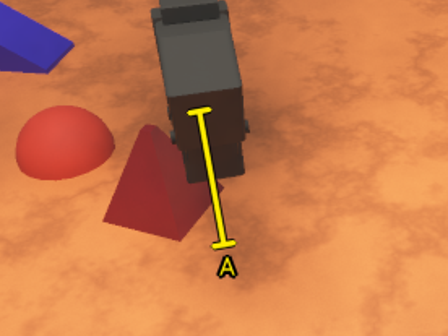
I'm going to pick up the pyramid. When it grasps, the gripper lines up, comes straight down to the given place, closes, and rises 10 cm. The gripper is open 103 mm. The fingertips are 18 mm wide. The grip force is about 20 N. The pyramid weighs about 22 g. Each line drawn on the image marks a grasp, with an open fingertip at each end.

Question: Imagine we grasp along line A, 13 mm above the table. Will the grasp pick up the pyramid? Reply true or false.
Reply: false
